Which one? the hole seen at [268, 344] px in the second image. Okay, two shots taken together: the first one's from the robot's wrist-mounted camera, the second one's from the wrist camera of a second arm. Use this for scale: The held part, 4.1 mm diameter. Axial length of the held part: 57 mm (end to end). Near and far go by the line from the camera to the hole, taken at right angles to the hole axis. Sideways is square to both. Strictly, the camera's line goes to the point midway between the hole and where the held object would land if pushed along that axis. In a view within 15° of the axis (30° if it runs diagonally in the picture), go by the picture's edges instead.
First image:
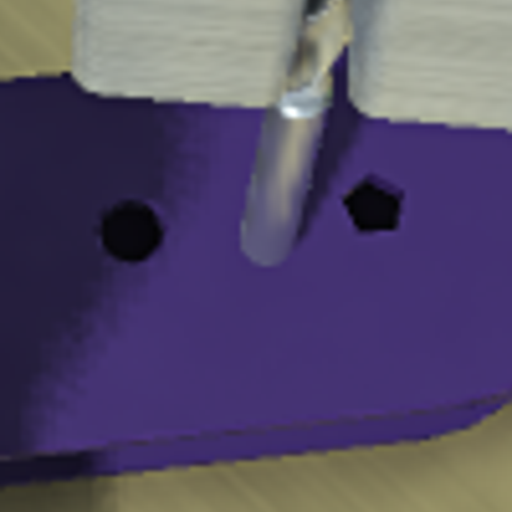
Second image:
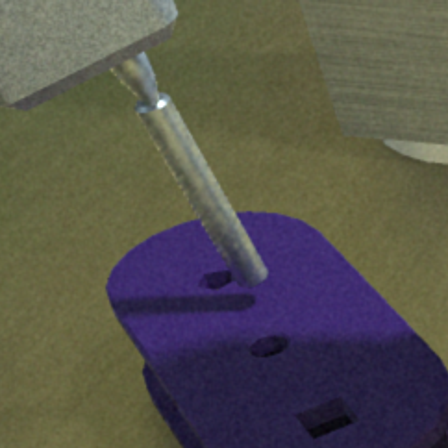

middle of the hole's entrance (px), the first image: [131, 230]
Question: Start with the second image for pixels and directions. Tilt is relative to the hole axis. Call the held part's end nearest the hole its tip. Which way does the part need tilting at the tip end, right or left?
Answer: Left
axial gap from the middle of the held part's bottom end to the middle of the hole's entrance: 3.4 mm
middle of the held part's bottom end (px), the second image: [254, 279]
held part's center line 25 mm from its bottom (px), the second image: [153, 105]
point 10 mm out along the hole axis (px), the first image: [136, 197]
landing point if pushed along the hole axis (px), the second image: [261, 302]
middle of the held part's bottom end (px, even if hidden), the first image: [266, 242]
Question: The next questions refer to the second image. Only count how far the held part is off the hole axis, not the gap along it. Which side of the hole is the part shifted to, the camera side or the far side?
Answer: The far side, 9.9 mm.
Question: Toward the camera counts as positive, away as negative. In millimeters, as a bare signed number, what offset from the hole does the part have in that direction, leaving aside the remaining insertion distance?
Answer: -9.9
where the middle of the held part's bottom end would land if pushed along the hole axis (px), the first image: [262, 252]
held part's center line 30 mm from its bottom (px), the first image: [308, 57]
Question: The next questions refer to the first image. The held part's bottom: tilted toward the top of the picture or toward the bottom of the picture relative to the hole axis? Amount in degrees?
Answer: down, 9.8°
